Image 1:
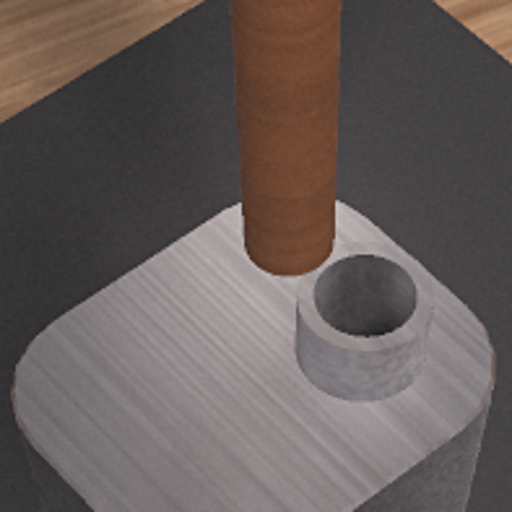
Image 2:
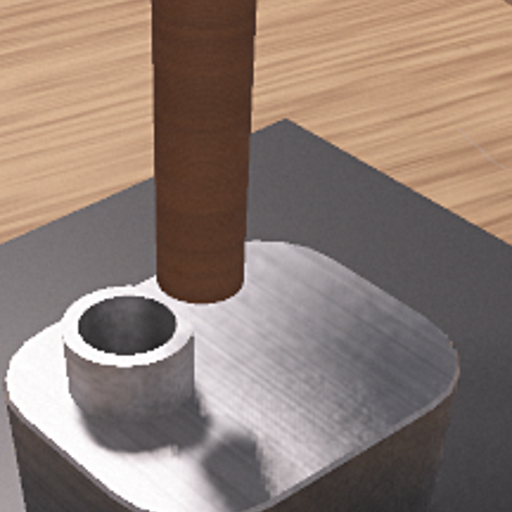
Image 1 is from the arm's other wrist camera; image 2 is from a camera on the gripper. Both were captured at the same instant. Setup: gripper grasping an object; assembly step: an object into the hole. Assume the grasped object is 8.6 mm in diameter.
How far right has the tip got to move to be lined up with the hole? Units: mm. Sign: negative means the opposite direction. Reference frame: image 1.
7.6
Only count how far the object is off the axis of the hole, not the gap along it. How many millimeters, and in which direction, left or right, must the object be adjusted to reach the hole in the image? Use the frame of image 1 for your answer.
7.6 mm, right
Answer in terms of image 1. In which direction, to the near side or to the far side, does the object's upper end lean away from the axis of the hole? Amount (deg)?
1.9° to the near side
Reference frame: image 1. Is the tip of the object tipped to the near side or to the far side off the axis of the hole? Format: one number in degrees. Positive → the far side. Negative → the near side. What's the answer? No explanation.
1.9
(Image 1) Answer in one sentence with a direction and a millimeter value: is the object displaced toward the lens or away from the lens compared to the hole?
It is displaced 0.6 mm away from the lens.
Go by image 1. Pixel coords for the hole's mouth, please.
(365, 295)
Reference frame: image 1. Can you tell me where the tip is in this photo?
(289, 239)
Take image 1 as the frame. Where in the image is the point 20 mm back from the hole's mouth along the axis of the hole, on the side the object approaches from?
(381, 101)
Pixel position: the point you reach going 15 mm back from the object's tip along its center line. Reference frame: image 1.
(286, 91)
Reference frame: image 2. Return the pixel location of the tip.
(200, 279)
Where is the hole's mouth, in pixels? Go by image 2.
(127, 324)
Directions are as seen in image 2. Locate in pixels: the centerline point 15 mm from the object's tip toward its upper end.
(202, 113)
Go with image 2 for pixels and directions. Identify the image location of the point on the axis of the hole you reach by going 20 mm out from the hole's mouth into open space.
(113, 117)
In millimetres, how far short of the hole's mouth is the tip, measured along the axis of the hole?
5.5 mm
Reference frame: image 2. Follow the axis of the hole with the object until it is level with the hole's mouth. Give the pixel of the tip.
(200, 330)
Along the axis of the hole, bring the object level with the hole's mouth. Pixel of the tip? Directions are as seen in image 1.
(288, 287)
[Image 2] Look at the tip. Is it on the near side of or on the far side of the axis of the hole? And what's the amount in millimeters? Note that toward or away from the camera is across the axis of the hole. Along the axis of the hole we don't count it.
1.4 mm to the near side
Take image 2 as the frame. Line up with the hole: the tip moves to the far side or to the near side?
far side
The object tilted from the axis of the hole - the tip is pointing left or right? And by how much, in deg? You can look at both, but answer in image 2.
1.3° left
